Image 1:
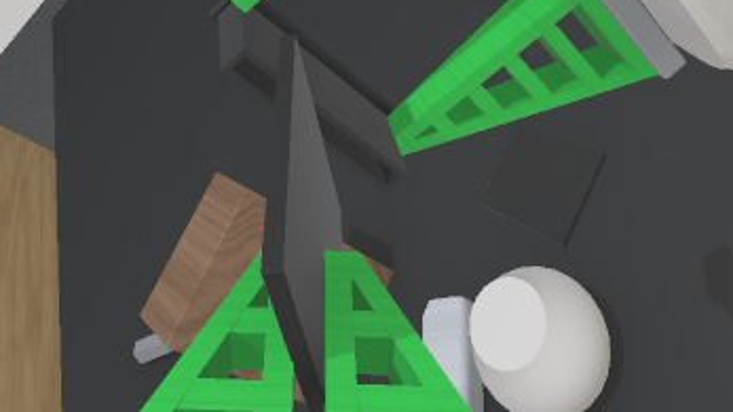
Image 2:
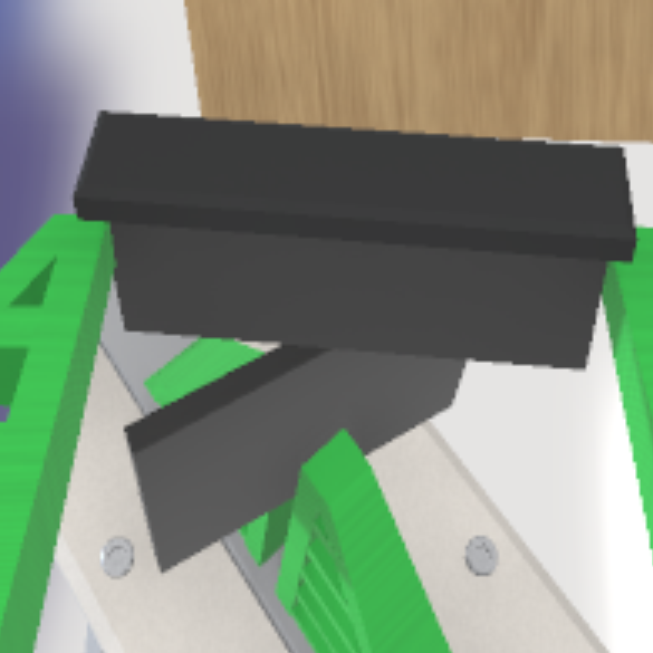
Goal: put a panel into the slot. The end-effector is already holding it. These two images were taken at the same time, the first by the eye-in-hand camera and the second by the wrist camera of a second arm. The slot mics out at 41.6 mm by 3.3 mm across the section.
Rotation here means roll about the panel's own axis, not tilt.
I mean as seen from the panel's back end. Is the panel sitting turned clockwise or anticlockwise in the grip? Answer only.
anticlockwise
